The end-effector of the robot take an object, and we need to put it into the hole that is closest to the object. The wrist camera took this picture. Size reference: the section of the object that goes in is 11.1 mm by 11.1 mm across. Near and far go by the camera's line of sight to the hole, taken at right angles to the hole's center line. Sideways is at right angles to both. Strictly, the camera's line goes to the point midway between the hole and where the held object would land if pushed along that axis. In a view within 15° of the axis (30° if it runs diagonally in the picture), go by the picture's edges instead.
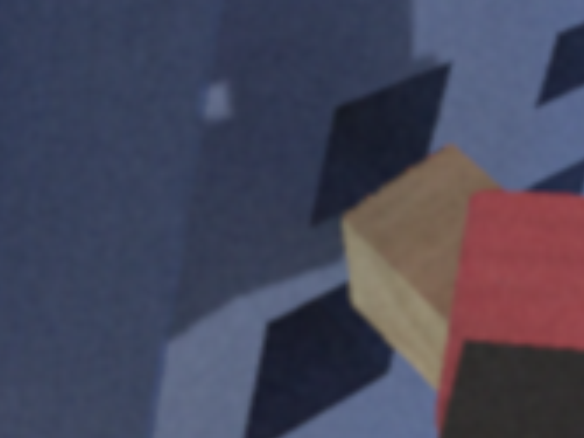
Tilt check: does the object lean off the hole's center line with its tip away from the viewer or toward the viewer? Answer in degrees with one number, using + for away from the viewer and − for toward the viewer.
2

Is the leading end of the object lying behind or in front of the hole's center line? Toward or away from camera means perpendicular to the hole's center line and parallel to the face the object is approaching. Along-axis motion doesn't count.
Behind

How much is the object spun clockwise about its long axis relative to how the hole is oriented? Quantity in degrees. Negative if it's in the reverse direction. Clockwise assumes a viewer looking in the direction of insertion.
-16

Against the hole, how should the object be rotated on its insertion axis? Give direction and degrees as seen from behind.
Clockwise 16°
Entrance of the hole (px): (382, 143)
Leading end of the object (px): (397, 218)
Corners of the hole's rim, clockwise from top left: (334, 107), (453, 59), (423, 175), (308, 229)
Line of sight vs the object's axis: 59°

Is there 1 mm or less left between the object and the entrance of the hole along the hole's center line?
No
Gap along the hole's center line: 3.7 mm
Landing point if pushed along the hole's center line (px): (369, 191)
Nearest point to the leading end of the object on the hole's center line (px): (411, 170)
